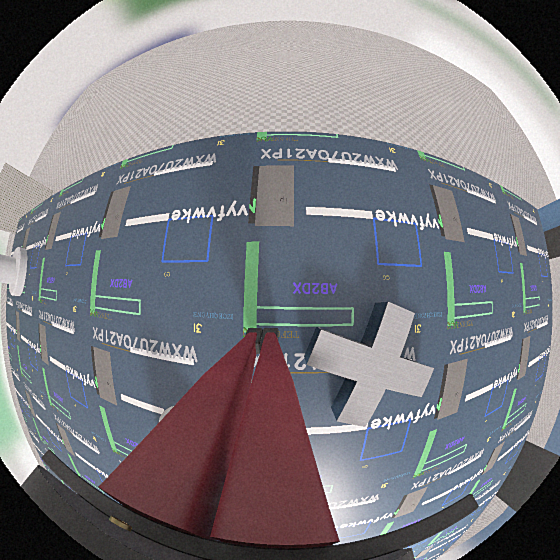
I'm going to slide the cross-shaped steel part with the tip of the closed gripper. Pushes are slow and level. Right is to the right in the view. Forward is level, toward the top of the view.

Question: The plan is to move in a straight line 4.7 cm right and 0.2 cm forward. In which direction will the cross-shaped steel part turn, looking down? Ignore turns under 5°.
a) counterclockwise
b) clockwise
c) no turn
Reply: b

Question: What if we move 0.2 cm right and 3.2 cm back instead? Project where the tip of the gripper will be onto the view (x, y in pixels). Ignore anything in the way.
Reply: [266, 380]
